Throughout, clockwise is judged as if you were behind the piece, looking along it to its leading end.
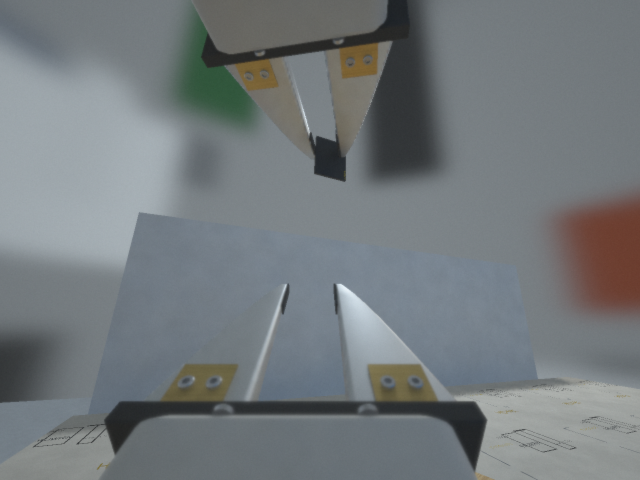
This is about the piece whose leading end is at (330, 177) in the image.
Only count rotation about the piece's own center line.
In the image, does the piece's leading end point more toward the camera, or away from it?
toward

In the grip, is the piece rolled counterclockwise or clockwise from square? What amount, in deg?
counterclockwise, 31 degrees

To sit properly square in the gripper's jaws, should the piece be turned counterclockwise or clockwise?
clockwise
